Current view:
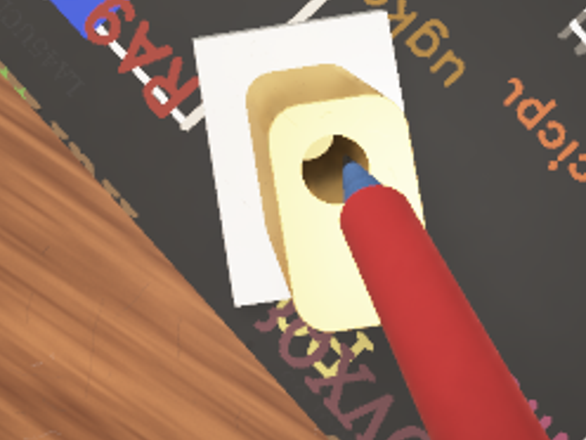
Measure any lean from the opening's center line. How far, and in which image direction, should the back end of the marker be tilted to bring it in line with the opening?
2.2° to the left
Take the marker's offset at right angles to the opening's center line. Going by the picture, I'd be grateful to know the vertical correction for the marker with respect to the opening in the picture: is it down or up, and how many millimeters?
Down, 5.4 mm
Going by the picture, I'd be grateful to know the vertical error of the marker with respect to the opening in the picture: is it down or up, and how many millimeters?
Up, 5.4 mm
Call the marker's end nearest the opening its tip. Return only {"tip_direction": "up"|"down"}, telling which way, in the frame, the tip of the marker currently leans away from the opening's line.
{"tip_direction": "up"}
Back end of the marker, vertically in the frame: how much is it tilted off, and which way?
14.9°, down
